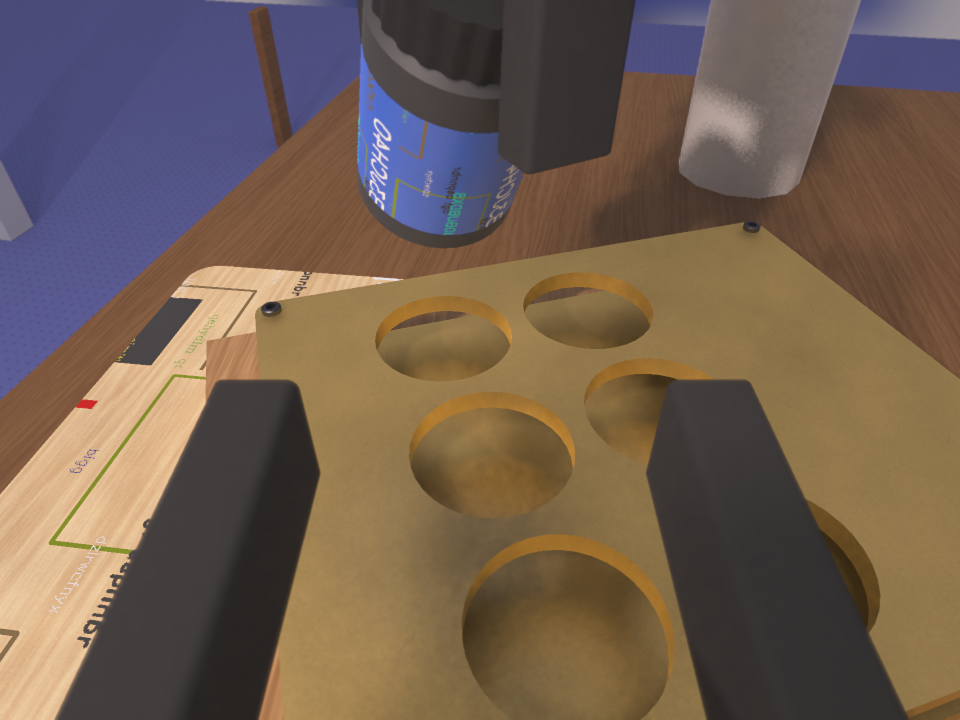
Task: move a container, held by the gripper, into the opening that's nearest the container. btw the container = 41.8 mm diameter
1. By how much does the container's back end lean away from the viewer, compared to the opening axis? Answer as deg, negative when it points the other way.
-28

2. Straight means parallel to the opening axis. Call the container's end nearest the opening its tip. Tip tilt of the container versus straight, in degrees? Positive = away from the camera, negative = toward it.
+28°

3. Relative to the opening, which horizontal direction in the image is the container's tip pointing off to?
Left

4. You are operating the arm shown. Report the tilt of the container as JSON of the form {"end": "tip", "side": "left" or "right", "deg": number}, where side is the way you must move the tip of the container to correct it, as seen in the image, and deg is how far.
{"end": "tip", "side": "right", "deg": 9}

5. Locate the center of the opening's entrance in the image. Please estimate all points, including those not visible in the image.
[443, 335]

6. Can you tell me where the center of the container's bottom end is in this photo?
[436, 184]

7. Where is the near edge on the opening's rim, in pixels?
[446, 381]

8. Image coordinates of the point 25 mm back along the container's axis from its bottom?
[450, 119]

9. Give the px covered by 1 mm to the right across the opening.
3.1

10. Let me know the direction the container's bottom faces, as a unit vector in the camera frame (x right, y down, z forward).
[-0.20, 0.37, 0.91]

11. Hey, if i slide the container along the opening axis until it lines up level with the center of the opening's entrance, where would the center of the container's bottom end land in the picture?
[443, 334]
